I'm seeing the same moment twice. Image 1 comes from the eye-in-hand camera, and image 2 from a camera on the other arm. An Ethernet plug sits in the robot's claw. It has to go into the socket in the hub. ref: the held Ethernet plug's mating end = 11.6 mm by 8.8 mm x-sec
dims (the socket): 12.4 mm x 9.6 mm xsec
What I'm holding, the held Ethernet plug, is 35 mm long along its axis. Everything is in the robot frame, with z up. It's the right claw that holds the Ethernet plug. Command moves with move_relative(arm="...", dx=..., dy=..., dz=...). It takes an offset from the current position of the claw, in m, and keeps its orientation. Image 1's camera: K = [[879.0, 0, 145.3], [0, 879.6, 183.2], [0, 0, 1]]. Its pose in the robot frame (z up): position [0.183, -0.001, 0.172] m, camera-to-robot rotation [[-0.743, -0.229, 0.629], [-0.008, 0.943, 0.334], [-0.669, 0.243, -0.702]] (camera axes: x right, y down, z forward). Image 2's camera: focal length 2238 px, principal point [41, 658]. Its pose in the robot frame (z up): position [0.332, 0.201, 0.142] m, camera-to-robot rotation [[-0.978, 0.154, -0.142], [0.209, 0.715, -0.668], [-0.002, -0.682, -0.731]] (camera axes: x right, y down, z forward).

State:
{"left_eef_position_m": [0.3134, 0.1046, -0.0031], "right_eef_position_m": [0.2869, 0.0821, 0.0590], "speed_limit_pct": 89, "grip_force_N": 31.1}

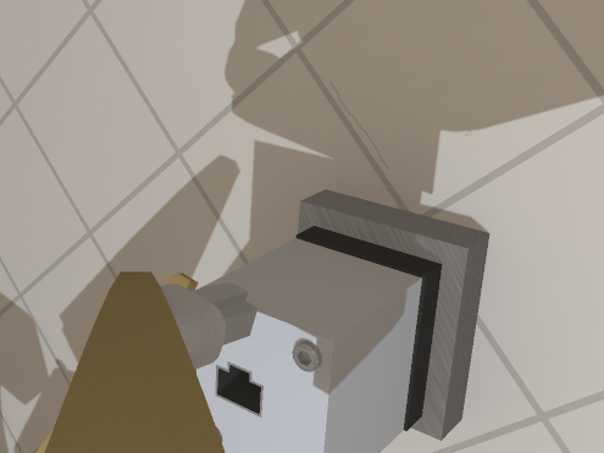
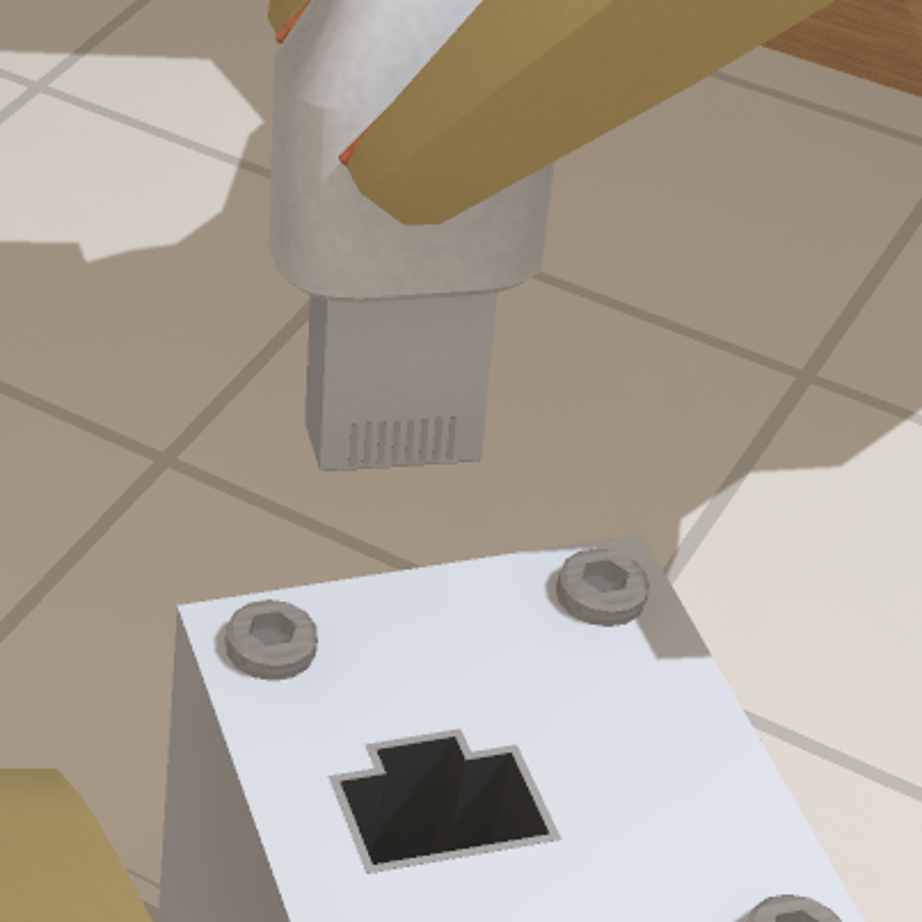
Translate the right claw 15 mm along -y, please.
move_relative(arm="right", dx=0.0000, dy=-0.0150, dz=0.0000)
